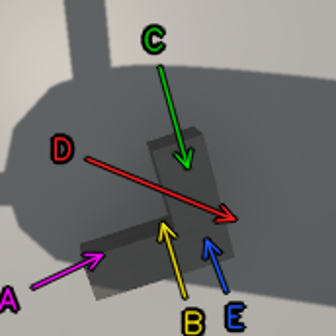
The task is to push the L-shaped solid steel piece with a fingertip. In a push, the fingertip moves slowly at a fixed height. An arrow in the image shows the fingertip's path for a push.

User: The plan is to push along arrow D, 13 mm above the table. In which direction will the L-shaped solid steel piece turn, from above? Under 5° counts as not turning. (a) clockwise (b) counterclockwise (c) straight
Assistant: a
